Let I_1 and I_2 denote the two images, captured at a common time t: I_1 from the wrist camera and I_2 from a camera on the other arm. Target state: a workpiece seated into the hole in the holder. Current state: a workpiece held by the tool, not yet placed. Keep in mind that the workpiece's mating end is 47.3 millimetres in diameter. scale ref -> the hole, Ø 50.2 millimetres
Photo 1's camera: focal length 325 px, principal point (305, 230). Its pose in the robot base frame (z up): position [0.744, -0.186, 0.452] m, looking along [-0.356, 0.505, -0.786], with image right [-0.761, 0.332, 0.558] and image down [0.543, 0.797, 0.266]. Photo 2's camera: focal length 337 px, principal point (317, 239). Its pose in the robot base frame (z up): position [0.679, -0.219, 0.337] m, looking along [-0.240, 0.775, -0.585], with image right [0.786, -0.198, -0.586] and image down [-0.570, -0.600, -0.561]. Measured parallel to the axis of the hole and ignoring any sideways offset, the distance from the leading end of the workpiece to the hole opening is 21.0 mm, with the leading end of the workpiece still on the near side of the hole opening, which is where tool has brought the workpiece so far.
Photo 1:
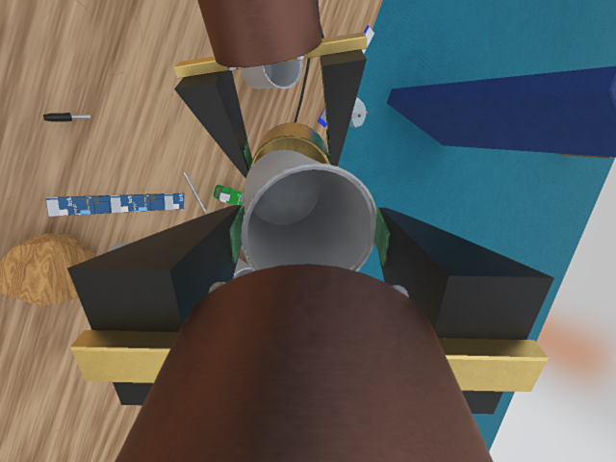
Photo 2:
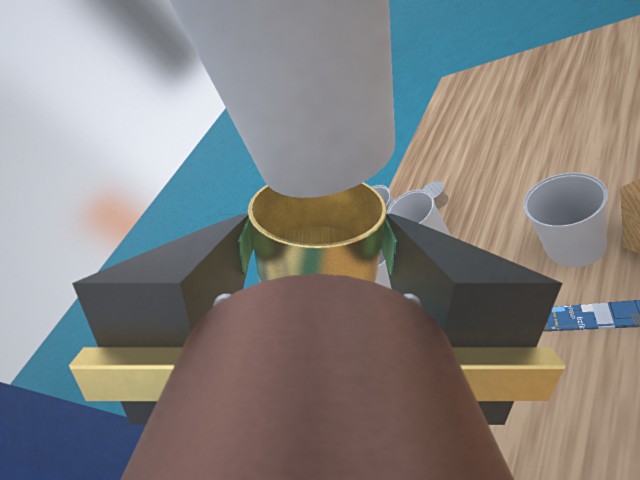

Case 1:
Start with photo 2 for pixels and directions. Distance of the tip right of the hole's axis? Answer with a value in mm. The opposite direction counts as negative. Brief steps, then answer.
Tip at (326, 152), hole at (317, 203)
Gap along the axis ≈ 21.0 mm
Pushed straight in, it lands at (325, 204)
Its miss has a component of 7.8 px right
Scale that way ≈ 2.58 px/mm
Offset = 7.8 / 2.58 = 3.0 mm
Final answer: +3.0
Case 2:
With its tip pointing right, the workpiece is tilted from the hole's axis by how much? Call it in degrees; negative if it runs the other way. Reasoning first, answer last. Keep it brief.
Tip at (326, 152)
30 mm back along its center line: (301, 64)
If it were straight, that would be at (327, 56)
The difference has a component of 25.7 px left
At about 3.44 px/mm, that's 25.7 / 3.44 = 7.5 mm
Its back end leans asin(7.5 / 30) = 14° that way, so its tip points right
Final answer: +14
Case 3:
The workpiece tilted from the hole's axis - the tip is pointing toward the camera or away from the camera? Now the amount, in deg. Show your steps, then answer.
If it were straight, the workpiece would be seen about 67° from end-on
It's seen about 59° from end-on
Its back end leans 67 - 59 = 8° toward the camera, so its tip points away from the camera
Final answer: 8° away
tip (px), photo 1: (284, 189)
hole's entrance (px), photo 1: (290, 175)
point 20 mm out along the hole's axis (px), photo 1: (289, 188)
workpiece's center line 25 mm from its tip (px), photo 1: (291, 201)
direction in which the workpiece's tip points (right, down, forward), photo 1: [-0.22, -0.37, 0.90]
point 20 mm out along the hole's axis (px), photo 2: (317, 155)
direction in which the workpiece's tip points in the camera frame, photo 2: [0.25, 0.67, 0.70]
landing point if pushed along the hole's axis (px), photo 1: (286, 175)
